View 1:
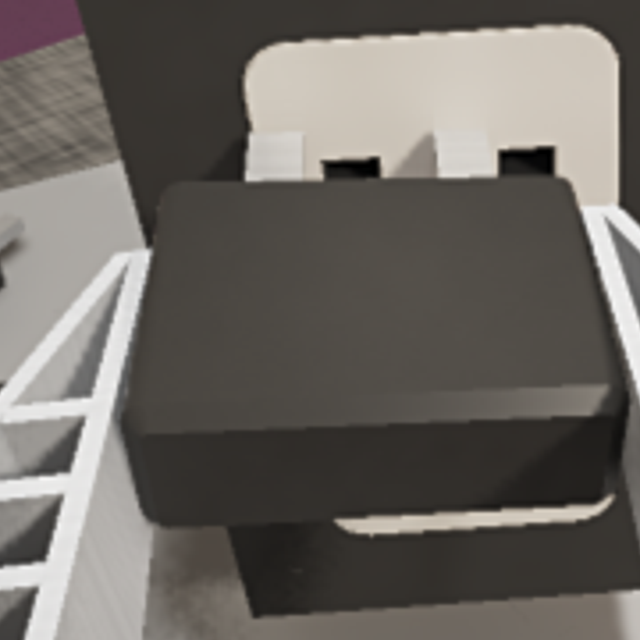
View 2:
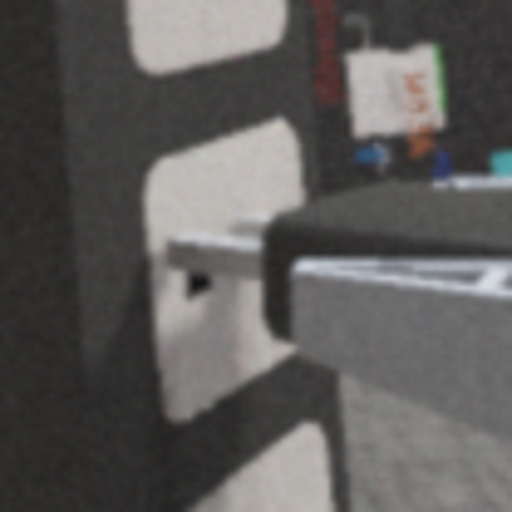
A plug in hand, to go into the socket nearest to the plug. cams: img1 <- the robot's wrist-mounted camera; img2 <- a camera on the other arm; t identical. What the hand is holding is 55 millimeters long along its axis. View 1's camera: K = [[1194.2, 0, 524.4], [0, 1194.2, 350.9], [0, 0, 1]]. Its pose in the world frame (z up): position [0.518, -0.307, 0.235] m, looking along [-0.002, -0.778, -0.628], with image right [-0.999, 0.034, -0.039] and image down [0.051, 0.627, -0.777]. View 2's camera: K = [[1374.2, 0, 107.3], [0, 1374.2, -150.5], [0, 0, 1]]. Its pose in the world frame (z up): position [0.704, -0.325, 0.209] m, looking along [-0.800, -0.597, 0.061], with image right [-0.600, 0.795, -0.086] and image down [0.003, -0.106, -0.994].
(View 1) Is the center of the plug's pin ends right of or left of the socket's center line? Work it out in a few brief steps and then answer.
Tip at (369,143), socket at (440,170)
Gap along the axis ≈ 1.1 mm
Pushed straight in, it lands at (369,139)
Its miss has a component of 71.8 px left
Scale that way ≈ 8.07 px/mm
Offset = 71.8 / 8.07 = 8.9 mm
Answer: Left

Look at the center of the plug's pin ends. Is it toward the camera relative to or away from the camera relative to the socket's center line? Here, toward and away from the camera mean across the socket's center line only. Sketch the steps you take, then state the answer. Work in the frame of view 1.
View 1: tip at (369,143), socket at (440,170)
View 2: tip at (211,238), socket at (236,260)
Let g be the gap along the axis, d the offset away from view 1's camera, and s the offset to the right in view 1
s ≈ -8.9 mm
In view 1 it looks -3.3 mm out along the axis: 0.5 g + 0.86 d + 0.05 s = -3.3
In view 2 it looks -3.8 mm out along the axis: 0.86 g + 0.07 d + 0.5 s = -3.8
Solving: g = 1.1 mm, d = -3.9 mm
Answer: Toward

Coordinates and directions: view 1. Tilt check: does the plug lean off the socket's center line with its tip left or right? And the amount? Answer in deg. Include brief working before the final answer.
Tip at (369,143)
50 mm back along its center line: (382,435)
If it were straight, that would be at (345,415)
The difference has a component of 37.0 px right
At about 11.11 px/mm, that's 37.0 / 11.11 = 3.3 mm
Its back end leans asin(3.3 / 50) = 4° that way, so its tip points left
Answer: Left, 4 degrees

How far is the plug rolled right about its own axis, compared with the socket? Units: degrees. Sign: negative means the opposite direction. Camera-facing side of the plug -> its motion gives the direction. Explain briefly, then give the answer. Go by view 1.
Across its tip, its midline runs from (251,145) to (484,141)
Matched to the socket, that would run from (252,154) to (484,132)
So it's rolled about 5° right
Answer: 5

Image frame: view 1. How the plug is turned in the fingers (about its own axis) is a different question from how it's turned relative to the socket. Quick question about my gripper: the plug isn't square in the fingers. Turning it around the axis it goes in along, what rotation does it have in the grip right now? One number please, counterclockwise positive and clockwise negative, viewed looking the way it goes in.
-5°

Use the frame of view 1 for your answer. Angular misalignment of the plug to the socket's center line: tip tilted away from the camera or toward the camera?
Toward

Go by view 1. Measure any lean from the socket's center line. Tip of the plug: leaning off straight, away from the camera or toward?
Toward

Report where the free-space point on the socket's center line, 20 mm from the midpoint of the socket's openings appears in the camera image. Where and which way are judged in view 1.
(441,260)

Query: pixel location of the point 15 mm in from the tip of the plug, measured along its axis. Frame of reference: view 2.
(306,249)

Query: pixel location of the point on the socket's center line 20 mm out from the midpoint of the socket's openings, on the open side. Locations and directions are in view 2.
(358,269)

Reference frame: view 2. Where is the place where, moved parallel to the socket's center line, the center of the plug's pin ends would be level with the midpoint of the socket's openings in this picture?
(205,238)
